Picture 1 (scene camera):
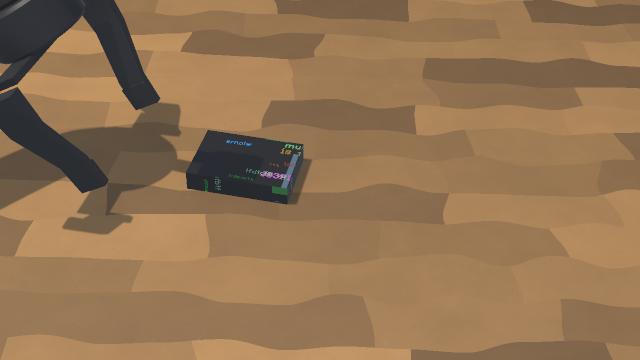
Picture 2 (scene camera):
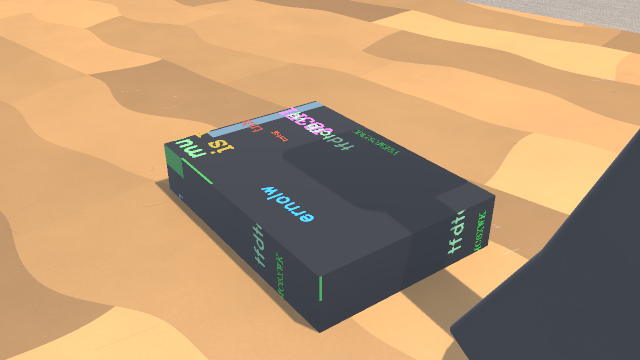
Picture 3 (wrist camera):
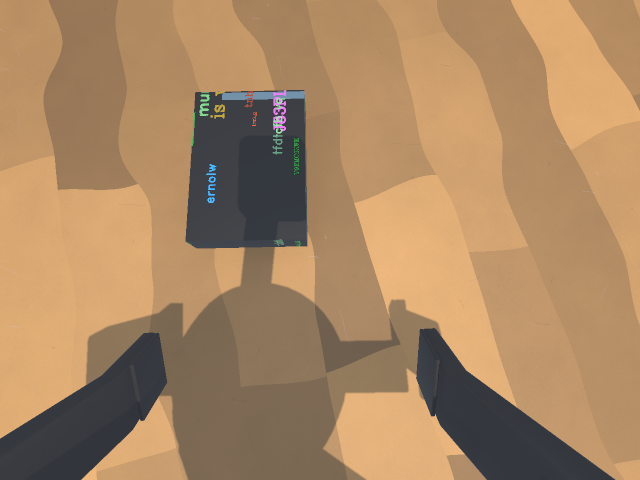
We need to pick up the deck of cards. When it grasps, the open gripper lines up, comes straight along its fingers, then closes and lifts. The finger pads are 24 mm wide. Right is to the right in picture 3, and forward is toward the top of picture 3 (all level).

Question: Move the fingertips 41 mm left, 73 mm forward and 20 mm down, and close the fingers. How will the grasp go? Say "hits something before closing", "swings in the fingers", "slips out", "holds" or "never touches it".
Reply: holds

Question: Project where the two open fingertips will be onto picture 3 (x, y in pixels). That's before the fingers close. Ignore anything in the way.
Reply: (114, 206) and (318, 202)

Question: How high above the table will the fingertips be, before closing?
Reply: 11 mm
